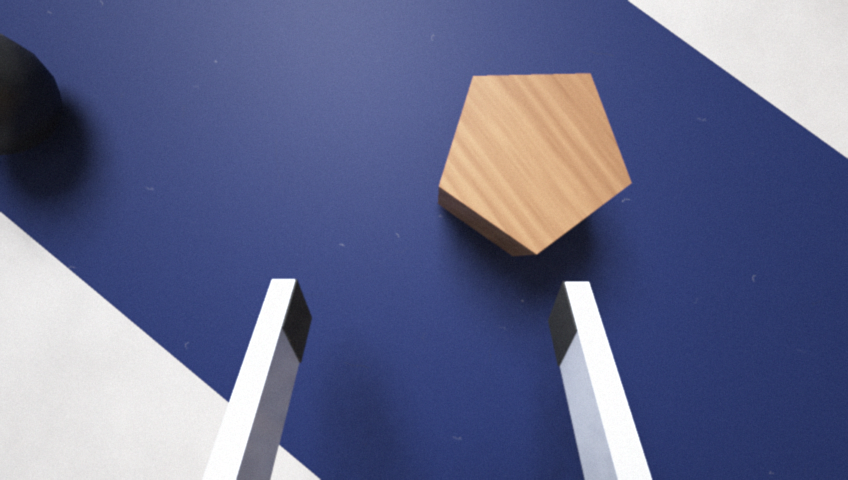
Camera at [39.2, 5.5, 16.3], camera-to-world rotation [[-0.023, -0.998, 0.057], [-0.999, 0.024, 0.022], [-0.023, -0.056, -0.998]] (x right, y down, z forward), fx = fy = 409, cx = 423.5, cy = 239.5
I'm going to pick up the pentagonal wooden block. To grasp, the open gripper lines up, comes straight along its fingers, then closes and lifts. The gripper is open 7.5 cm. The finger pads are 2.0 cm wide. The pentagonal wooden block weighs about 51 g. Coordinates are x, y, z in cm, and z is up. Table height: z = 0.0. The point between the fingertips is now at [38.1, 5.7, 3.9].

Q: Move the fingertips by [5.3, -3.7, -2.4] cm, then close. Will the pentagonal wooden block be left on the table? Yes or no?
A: No

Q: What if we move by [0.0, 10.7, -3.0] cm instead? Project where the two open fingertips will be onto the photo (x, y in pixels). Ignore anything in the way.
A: [51, 298] and [245, 300]

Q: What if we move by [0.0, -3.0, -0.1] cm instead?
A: [405, 297] and [655, 299]

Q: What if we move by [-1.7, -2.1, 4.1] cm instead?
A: [345, 401] and [728, 407]

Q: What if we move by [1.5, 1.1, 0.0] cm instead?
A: [270, 250] and [517, 252]

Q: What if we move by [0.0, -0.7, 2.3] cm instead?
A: [303, 307] and [611, 310]
